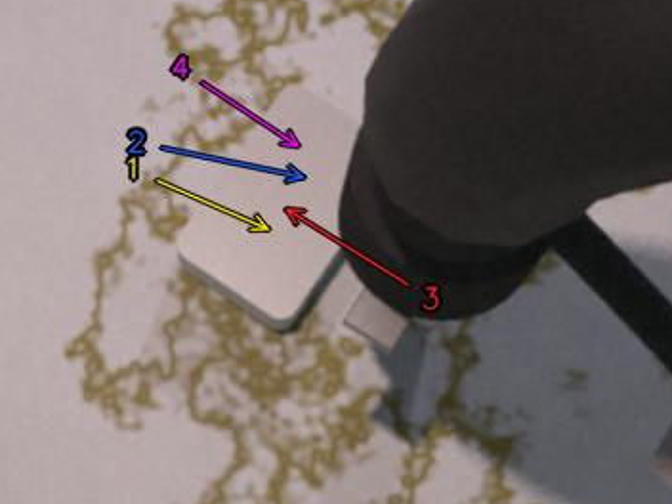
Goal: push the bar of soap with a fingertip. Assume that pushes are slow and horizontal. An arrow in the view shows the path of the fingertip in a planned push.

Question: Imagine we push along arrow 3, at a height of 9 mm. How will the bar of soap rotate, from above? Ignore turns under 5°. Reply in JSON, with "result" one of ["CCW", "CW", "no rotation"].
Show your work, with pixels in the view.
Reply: The push goes from [408, 285] to [287, 209].
In the view, it goes mostly left.
The center of mass is at [286, 207].
The push's line passes through the center of mass.
Pushing left, through the center of mass, slides it with almost no turn.
Answer: {"result": "no rotation"}
